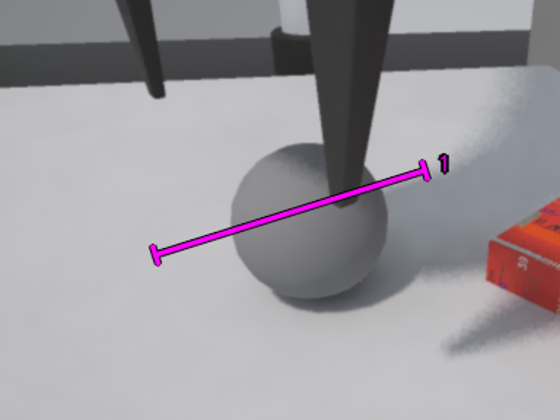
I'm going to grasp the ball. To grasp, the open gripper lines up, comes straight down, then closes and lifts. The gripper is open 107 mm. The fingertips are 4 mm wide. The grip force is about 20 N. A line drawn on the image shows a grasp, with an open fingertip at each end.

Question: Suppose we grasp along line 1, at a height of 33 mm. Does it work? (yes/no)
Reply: yes
